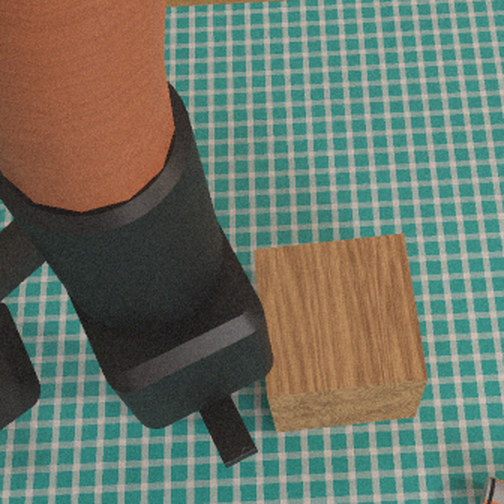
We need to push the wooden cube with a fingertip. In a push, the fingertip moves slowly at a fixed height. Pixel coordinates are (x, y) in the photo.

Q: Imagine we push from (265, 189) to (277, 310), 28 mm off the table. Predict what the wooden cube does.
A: It slides, and turns counterclockwise by about 25° (seen from above).

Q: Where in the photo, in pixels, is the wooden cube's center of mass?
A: (337, 337)
